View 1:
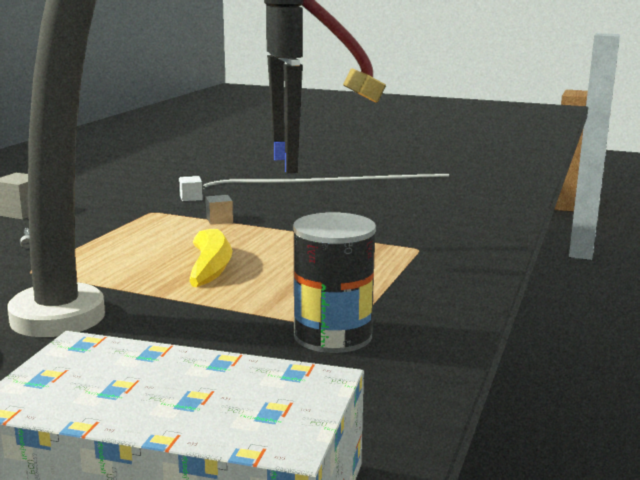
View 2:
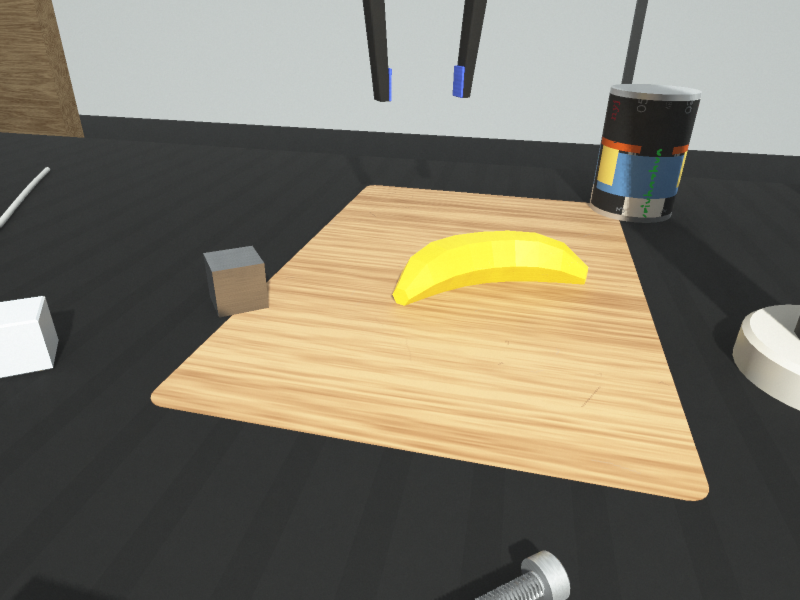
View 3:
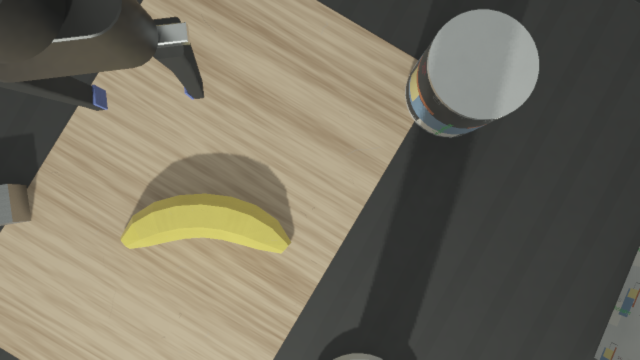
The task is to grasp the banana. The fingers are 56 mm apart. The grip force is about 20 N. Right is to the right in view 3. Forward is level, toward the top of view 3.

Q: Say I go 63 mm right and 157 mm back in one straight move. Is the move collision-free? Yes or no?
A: Yes
